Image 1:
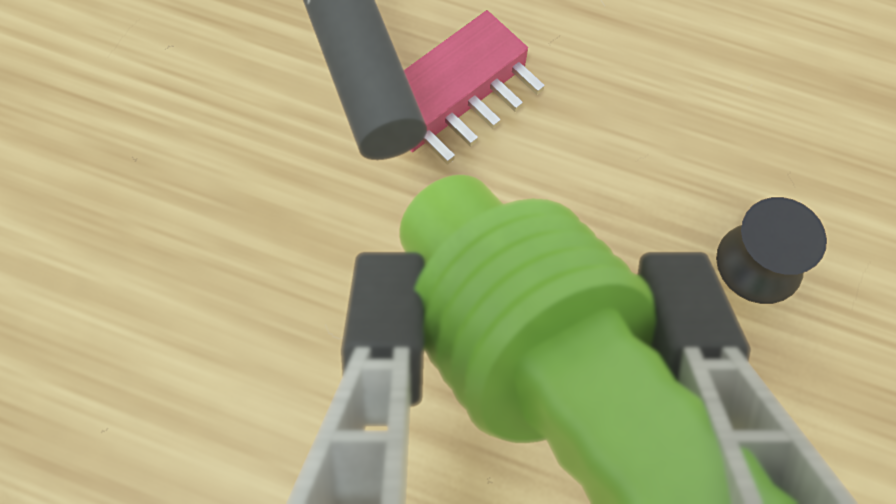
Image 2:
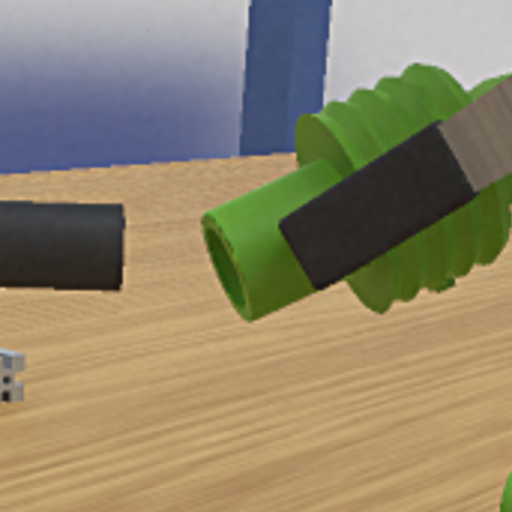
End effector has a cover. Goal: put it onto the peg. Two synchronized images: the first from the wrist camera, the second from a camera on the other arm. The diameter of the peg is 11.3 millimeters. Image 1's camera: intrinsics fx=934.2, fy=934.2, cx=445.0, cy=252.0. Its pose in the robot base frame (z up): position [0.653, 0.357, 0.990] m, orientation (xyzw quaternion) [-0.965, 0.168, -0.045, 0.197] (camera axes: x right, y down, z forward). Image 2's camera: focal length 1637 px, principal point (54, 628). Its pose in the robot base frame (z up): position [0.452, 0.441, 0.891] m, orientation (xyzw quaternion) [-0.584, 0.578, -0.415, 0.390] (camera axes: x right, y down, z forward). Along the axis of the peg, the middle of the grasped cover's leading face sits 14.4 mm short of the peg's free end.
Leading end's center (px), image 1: (445, 218)
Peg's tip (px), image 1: (393, 139)
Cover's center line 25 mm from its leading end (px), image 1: (529, 317)
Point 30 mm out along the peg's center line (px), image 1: (459, 309)
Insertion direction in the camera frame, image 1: [-0.34, -0.87, 0.36]
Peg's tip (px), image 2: (121, 248)
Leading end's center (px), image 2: (225, 268)
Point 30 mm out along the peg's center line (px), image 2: (346, 255)
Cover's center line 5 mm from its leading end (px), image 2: (259, 253)
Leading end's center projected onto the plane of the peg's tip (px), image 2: (119, 265)
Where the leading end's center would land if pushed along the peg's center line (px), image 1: (414, 142)
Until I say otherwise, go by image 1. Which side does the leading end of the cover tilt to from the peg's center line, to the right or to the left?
Left
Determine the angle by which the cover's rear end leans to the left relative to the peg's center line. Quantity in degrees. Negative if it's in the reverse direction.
-13
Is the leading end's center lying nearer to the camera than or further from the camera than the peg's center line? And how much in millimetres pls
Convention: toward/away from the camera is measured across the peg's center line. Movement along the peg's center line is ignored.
3.3 mm further
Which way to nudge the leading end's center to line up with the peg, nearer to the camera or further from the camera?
Nearer
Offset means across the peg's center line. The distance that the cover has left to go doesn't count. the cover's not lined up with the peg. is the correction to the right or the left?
to the left
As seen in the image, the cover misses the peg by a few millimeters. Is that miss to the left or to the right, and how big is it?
To the right, 3.0 mm
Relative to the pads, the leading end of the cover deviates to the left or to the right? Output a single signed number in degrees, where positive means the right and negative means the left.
-27
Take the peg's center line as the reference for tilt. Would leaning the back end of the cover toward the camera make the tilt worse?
Yes
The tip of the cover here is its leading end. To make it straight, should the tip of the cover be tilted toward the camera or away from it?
The tip should be tilted 23° toward the camera.
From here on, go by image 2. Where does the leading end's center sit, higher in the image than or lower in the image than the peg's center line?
Lower
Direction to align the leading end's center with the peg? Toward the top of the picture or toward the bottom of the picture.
Up
